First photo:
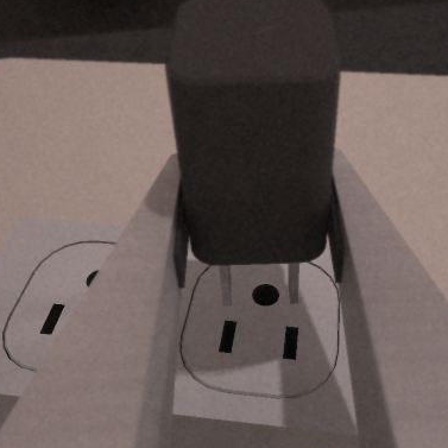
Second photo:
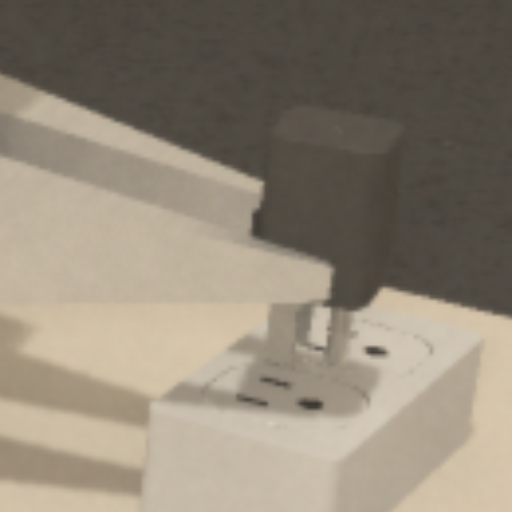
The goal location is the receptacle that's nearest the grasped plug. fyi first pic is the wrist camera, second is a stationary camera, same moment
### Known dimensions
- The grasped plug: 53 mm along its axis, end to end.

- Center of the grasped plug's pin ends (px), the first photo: [259, 271]
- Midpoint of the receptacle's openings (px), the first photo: [262, 317]
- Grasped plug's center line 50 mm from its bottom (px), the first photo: [252, 48]
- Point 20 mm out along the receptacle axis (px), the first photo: [260, 253]
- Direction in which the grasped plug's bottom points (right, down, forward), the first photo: [0.02, 0.76, 0.65]
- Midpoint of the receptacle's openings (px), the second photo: [285, 397]
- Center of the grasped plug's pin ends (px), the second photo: [308, 357]
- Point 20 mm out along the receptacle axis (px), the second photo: [296, 313]
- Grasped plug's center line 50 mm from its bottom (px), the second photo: [336, 140]
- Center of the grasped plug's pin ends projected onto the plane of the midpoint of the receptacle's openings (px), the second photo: [303, 400]
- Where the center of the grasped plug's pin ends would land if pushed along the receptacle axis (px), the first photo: [260, 302]
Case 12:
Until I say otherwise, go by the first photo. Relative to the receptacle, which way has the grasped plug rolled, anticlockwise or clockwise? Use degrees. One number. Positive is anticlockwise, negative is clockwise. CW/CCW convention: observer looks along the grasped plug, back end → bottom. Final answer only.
9
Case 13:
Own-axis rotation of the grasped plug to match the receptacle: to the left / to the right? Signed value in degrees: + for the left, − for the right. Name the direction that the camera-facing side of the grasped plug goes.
9
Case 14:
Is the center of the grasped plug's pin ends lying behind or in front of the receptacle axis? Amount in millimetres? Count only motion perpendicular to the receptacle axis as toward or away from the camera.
Behind, 4 mm
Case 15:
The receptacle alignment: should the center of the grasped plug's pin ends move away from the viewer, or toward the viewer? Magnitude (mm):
Toward, 4 mm
